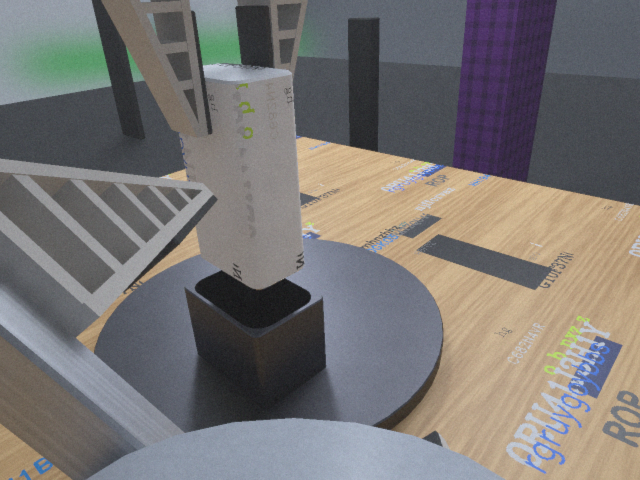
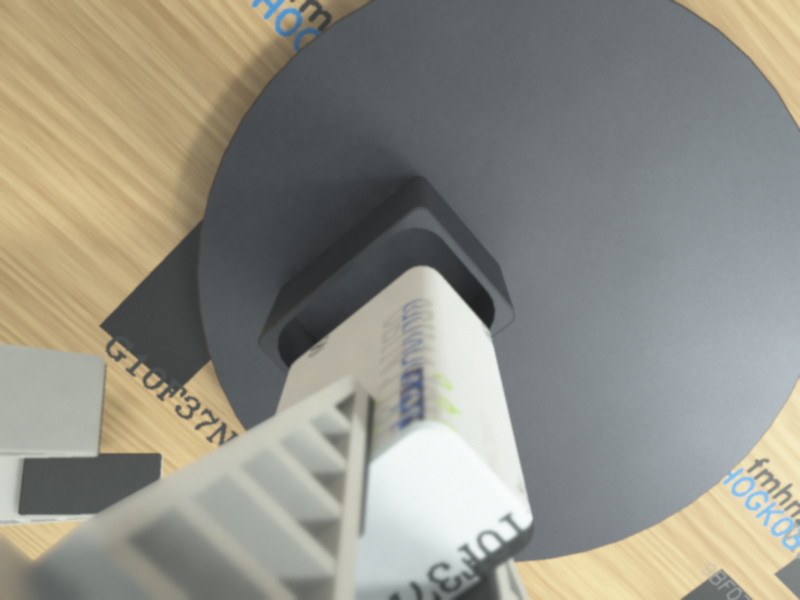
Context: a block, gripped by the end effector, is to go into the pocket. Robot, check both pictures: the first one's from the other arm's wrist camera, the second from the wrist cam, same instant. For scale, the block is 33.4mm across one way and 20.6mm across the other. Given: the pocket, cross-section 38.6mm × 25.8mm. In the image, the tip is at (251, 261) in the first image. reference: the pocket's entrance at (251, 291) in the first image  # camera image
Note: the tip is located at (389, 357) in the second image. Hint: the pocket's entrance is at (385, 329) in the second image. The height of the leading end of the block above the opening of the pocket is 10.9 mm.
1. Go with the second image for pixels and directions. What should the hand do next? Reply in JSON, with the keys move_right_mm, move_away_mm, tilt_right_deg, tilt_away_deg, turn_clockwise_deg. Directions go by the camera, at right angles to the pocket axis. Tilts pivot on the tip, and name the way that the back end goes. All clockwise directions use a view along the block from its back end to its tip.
{"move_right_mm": -1.0, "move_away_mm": -1.0, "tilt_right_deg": 0, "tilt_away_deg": 0, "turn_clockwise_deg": 0}
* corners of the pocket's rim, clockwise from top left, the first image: (187, 285), (247, 257), (319, 297), (256, 334)
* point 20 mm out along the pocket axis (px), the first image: (244, 238)
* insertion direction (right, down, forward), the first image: [0.04, 0.89, 0.46]
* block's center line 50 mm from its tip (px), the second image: (379, 514)
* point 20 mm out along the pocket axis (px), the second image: (382, 372)
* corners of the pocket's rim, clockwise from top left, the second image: (263, 342), (420, 213), (509, 316), (353, 436)
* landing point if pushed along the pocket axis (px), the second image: (390, 335)
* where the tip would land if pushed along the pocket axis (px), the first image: (255, 289)
